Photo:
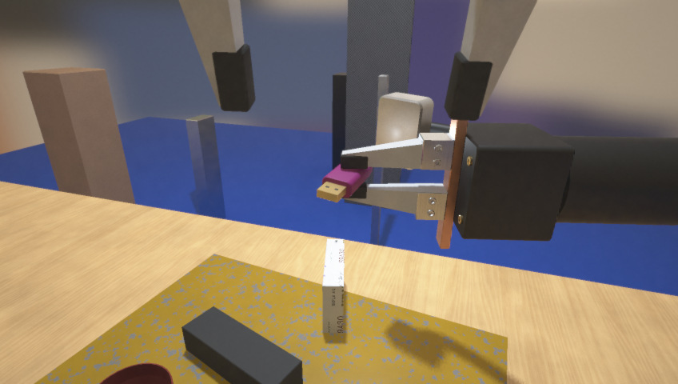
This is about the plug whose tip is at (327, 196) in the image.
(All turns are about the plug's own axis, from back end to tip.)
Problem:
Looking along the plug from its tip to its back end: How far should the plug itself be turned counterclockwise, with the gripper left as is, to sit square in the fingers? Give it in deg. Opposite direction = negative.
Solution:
+6

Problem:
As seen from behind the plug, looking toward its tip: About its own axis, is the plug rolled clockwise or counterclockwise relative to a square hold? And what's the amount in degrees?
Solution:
counterclockwise, 6 degrees
